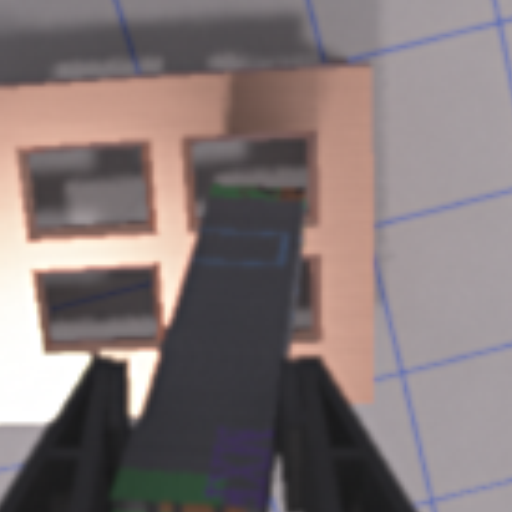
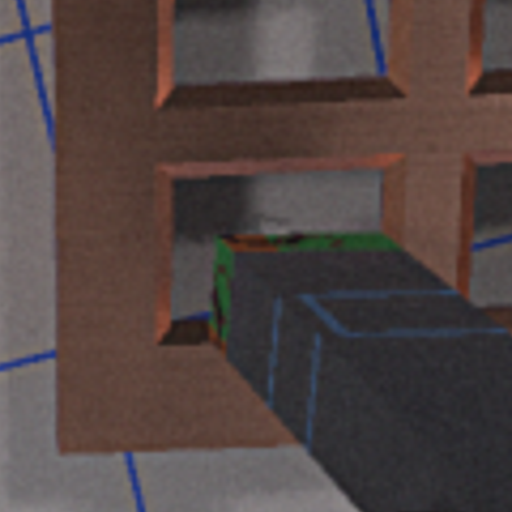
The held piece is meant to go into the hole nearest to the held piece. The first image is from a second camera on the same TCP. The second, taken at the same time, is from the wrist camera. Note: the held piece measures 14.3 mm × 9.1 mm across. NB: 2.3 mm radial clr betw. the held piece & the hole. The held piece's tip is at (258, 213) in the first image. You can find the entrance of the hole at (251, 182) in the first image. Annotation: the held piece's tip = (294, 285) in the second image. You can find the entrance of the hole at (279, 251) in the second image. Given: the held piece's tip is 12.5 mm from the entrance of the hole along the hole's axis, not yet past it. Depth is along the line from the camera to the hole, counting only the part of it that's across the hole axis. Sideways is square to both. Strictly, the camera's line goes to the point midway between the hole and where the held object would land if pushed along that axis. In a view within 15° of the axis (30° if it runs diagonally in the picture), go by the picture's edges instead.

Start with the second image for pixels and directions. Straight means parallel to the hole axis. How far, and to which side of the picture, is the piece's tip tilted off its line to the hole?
6° to the left
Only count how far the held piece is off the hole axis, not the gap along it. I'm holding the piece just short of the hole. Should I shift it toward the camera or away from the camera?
I should shift it away from the camera.
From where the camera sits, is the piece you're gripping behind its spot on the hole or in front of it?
In front
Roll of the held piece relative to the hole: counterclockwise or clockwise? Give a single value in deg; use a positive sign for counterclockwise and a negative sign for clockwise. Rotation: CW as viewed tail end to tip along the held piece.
-3
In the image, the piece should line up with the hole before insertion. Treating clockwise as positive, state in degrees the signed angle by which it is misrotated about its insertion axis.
+3°
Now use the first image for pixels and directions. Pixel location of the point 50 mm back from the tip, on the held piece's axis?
(224, 368)
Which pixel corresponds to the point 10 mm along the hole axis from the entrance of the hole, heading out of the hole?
(253, 204)
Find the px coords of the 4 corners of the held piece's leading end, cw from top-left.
(212, 183), (306, 187), (304, 242), (212, 238)
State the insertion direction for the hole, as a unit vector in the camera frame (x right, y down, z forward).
[0.00, -0.42, 0.91]
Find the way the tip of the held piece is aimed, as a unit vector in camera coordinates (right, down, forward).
[0.12, -0.42, 0.90]
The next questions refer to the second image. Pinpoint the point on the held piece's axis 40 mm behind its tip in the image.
(456, 439)
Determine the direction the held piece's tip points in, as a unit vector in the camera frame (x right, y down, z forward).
[-0.09, -0.37, 0.92]
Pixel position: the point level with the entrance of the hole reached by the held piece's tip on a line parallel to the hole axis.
(271, 247)
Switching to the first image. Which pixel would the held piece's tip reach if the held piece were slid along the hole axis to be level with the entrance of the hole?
(255, 184)
